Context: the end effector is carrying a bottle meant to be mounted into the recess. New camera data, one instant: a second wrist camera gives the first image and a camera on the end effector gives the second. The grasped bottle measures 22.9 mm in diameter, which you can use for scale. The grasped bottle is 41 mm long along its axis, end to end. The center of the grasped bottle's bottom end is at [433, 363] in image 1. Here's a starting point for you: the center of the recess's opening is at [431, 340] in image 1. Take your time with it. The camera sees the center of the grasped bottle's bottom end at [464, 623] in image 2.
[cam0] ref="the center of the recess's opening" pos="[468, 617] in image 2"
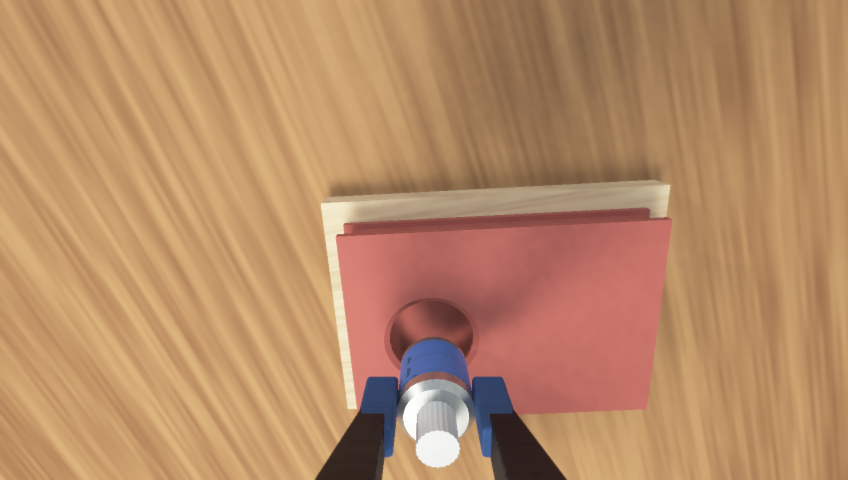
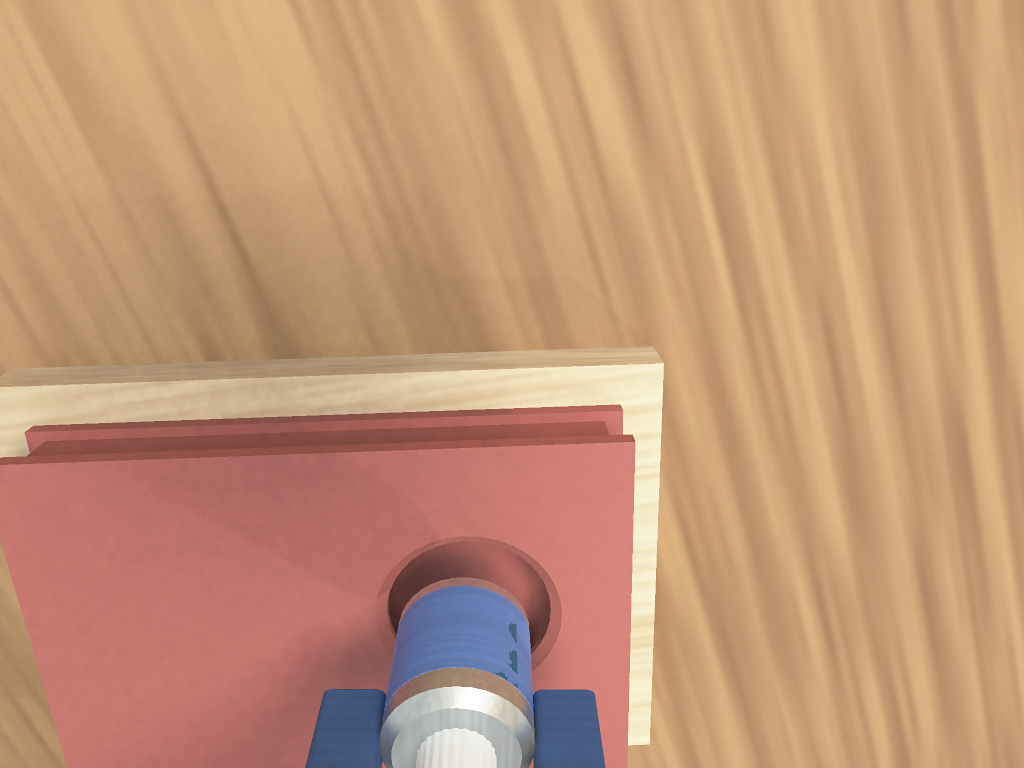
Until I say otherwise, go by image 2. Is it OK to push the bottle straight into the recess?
Not yet. Swing the bottle's back end 3° toward the viewer, pivoting on its leading end. Shift the bottle 4.3 mm away from the viewer. Then guide it straight in.
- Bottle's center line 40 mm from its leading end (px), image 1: [437, 446]
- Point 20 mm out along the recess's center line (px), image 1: [432, 374]
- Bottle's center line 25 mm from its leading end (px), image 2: [457, 735]
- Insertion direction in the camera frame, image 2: [-0.02, -0.35, 0.94]
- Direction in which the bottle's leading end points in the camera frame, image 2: [-0.01, -0.40, 0.92]
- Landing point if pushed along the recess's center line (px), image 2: [466, 597]
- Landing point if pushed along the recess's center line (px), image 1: [432, 351]

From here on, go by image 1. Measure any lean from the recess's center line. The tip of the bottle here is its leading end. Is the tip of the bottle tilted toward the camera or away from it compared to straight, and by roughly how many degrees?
Away from the camera, 3°

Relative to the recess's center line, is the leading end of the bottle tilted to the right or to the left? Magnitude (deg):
0°
